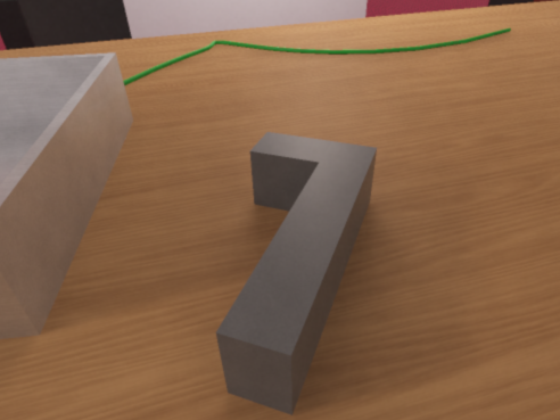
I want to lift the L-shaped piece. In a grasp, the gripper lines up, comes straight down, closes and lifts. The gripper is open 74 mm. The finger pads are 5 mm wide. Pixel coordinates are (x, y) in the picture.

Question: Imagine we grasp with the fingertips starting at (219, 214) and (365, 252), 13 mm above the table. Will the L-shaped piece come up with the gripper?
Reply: Yes
